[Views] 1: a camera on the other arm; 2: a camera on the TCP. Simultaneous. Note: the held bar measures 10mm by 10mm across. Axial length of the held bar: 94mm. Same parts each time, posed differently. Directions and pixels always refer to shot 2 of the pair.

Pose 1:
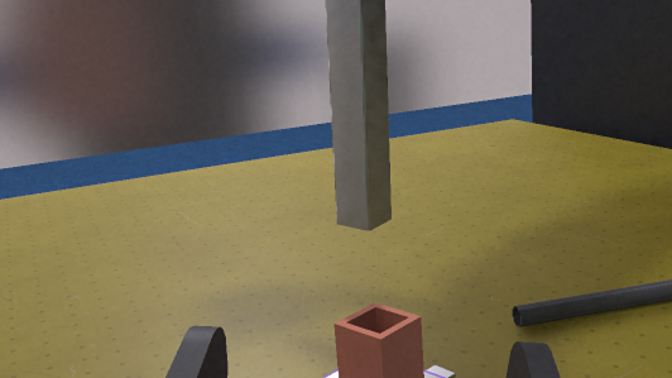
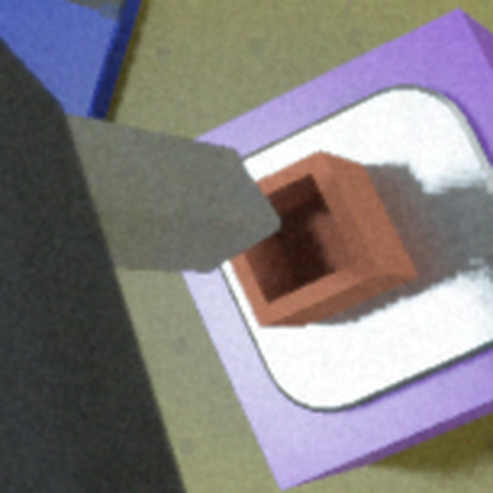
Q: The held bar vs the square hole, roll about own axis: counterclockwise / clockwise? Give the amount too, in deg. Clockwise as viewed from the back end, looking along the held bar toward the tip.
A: counterclockwise, 6.7 degrees

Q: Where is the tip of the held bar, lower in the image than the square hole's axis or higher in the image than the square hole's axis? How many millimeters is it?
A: higher, 2.0 mm

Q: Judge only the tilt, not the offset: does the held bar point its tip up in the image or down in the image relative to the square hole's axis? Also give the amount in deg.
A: up, 0.2 degrees

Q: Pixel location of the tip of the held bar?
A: [219, 210]

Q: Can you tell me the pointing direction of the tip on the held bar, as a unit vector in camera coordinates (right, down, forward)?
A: [0.50, 0.17, 0.85]

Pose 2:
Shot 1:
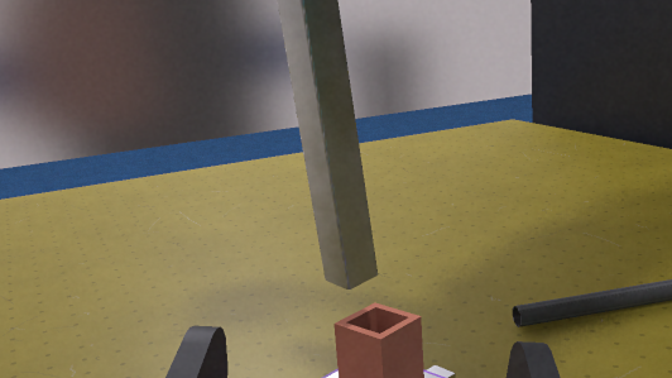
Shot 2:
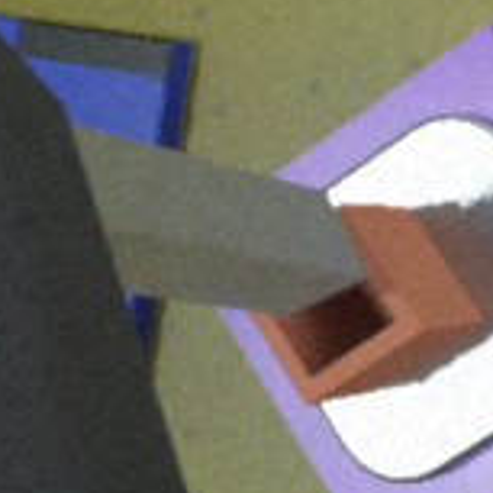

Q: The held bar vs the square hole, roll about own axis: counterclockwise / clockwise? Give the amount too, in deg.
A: clockwise, 7.9 degrees

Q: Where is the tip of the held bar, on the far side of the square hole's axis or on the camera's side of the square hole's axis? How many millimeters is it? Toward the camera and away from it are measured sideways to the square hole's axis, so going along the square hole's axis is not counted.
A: camera's side, 2.7 mm

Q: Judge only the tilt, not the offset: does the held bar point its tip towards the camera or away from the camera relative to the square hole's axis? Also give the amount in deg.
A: towards, 3.4 degrees

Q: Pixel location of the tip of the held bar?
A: [304, 253]

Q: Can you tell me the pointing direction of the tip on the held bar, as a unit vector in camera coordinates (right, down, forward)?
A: [0.59, 0.22, 0.77]
